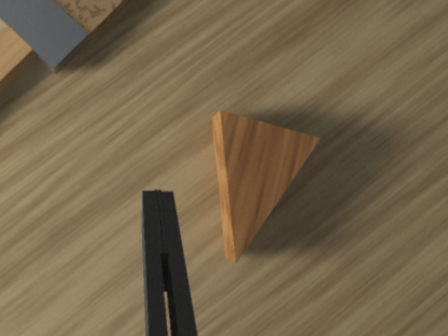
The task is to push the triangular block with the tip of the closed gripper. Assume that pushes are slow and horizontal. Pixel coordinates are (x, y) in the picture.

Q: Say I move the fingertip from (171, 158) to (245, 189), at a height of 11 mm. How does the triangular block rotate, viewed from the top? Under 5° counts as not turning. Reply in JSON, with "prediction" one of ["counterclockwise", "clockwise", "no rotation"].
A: {"prediction": "counterclockwise"}
